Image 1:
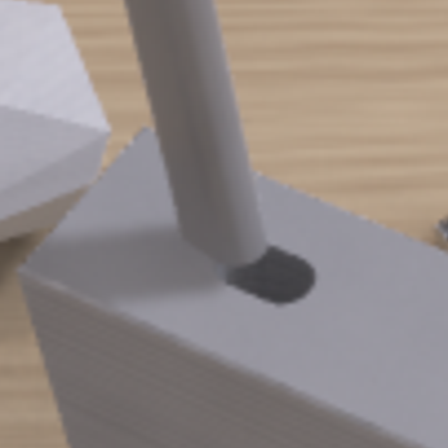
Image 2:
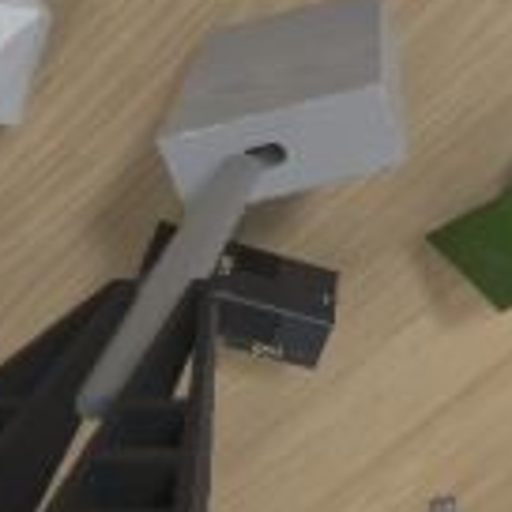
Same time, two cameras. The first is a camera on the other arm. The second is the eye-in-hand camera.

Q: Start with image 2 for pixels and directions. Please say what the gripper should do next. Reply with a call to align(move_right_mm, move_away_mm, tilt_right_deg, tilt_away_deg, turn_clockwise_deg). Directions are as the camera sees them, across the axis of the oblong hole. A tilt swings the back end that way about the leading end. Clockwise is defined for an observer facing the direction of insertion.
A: align(3.5, -1.8, 7, 1, -13)
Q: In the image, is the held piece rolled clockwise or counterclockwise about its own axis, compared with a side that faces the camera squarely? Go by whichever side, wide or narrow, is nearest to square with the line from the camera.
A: counterclockwise
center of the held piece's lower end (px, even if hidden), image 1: (225, 241)
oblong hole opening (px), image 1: (265, 271)
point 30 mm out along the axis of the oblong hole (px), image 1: (215, 27)
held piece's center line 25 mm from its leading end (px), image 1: (172, 14)
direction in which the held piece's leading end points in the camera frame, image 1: [0.08, 0.73, 0.68]
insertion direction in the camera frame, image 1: [0.04, 0.65, 0.76]
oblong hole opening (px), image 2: (263, 157)
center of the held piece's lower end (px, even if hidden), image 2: (242, 164)
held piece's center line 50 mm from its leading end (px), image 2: (157, 316)
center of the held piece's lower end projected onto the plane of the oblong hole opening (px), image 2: (243, 161)
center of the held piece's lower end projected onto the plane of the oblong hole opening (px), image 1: (227, 252)
